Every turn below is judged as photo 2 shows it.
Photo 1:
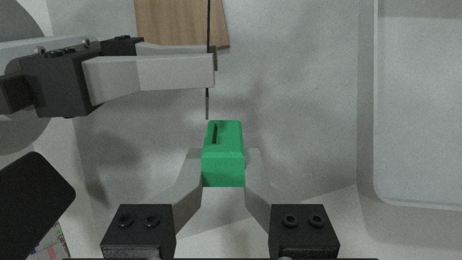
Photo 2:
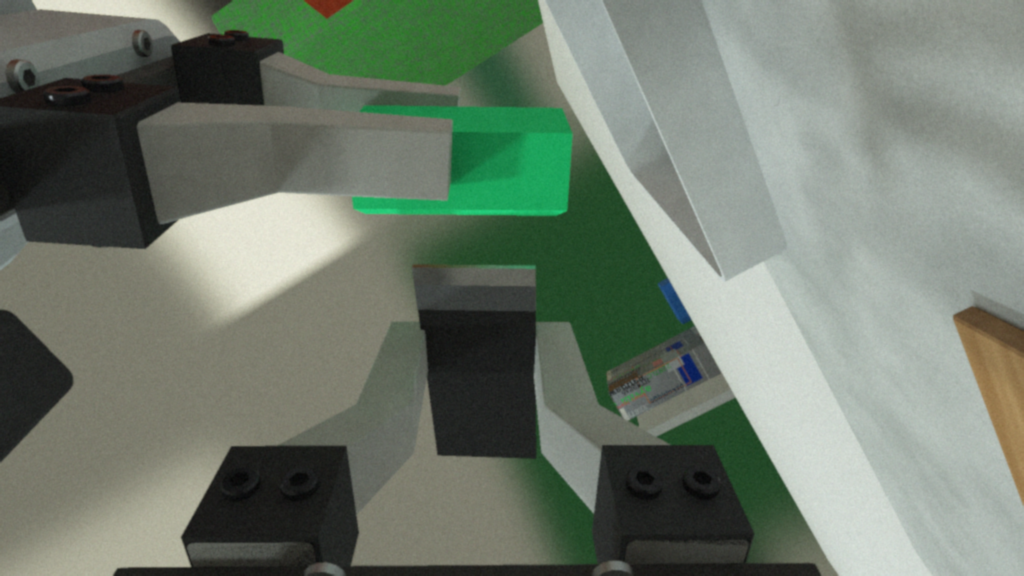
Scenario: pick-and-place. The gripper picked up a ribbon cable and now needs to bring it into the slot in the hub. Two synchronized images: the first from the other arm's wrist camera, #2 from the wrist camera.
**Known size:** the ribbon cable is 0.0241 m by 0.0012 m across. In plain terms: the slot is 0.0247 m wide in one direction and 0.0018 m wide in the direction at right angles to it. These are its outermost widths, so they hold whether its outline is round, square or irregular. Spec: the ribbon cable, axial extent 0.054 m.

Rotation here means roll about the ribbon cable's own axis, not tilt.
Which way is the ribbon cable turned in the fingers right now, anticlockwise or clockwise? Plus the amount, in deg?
5° clockwise
